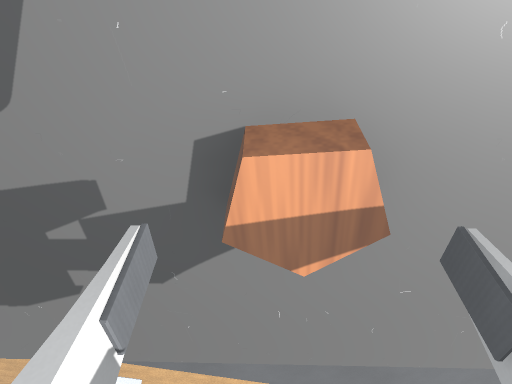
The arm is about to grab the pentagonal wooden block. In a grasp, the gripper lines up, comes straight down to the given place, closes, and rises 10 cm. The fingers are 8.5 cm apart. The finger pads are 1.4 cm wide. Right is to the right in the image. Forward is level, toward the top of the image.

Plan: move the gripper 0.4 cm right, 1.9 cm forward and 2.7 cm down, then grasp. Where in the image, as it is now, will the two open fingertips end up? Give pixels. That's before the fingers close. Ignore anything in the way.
(176, 137) and (443, 138)

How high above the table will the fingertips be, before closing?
0.6 cm

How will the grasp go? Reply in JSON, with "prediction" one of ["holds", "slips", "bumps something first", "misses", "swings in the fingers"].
{"prediction": "holds"}
